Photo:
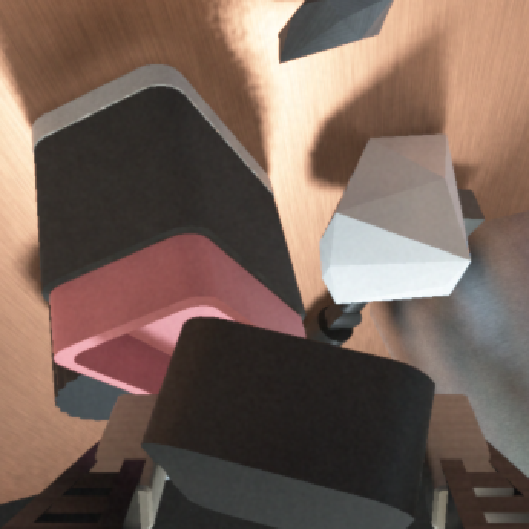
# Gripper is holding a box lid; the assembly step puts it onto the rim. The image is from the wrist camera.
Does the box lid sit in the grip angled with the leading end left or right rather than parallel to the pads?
right
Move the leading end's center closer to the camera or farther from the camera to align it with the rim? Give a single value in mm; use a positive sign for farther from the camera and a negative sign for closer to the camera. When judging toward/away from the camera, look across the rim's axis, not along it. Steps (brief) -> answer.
Leading end at (306, 398), rim at (200, 365)
Gap along the axis ≈ 15.1 mm
Pushed straight on, it lands at (285, 315)
Its miss has a component of 29.0 px closer to the camera
Scale that way ≈ 2.13 px/mm
Offset = 29.0 / 2.13 = 13.6 mm
So: 13.6
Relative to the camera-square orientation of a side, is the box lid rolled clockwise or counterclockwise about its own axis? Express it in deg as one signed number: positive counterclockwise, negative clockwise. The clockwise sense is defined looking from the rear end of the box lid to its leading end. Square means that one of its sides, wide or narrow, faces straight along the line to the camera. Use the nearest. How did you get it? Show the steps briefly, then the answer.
Across its leading end, its midline runs from (202, 372) to (413, 426)
Square to the camera, that would run from (202, 370) to (412, 427)
So it's rolled about 4° counterclockwise
So: 4
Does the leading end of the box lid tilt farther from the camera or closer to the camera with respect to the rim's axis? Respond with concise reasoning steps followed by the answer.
If it were straight, the box lid would be seen about 73° from end-on
It's seen about 75° from end-on
Its rear end leans 75 - 73 = 2° farther from the camera, so its leading end points closer to the camera
So: closer
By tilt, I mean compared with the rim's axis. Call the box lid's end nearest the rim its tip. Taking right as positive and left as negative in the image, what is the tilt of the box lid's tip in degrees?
28°
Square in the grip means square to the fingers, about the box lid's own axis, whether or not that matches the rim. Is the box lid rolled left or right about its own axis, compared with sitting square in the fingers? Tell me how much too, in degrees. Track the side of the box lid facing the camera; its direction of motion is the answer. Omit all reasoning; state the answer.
left, 1°
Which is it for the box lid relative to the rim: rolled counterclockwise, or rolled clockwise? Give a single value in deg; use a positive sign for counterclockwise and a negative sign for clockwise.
-21
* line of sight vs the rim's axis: 69°
